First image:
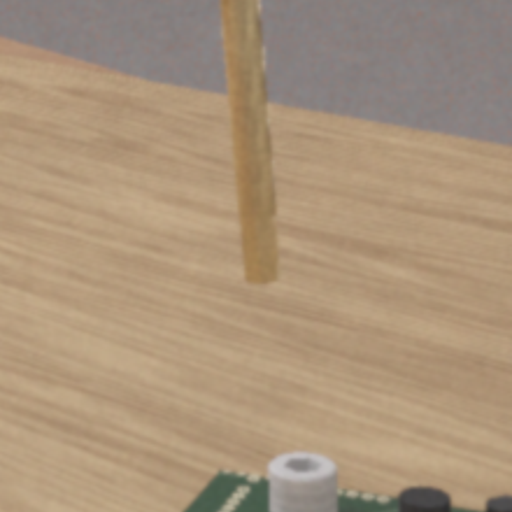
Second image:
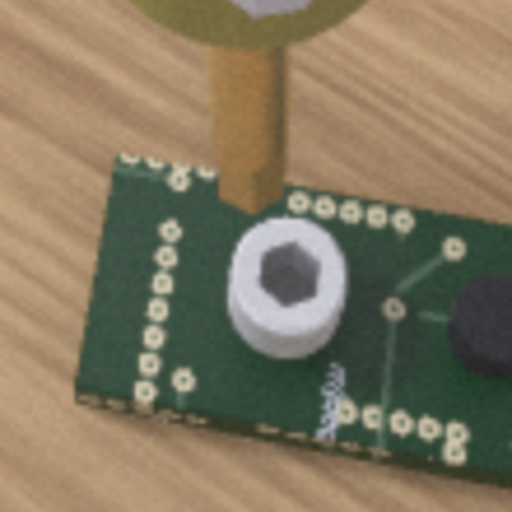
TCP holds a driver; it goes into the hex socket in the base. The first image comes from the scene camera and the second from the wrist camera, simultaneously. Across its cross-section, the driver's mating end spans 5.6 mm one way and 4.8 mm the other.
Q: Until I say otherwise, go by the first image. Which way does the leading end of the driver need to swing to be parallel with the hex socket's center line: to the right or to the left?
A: Left
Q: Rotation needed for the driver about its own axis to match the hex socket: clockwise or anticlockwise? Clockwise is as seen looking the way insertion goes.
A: Clockwise
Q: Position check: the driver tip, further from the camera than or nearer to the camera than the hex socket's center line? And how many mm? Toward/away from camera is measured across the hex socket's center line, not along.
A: 1.4 mm nearer
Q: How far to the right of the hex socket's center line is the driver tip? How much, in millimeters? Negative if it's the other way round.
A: -5.1
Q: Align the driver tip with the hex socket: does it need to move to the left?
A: No
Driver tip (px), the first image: [263, 279]
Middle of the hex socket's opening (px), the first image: [302, 465]
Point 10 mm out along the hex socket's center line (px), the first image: [301, 403]
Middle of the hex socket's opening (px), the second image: [289, 274]
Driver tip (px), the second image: [251, 179]
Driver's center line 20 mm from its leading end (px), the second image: [249, 77]
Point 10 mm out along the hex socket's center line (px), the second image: [297, 237]
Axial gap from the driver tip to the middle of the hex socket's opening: 30.1 mm
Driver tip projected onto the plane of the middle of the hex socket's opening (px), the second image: [234, 298]
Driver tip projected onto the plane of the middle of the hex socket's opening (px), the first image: [268, 468]
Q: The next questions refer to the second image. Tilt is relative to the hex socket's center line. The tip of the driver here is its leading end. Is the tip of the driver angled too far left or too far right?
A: Too far right
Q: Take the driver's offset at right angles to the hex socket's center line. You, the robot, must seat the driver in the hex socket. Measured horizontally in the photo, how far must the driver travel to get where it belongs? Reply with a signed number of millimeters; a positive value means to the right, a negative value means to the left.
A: +4.3 mm
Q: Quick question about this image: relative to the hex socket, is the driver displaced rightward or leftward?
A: It's displaced leftward.
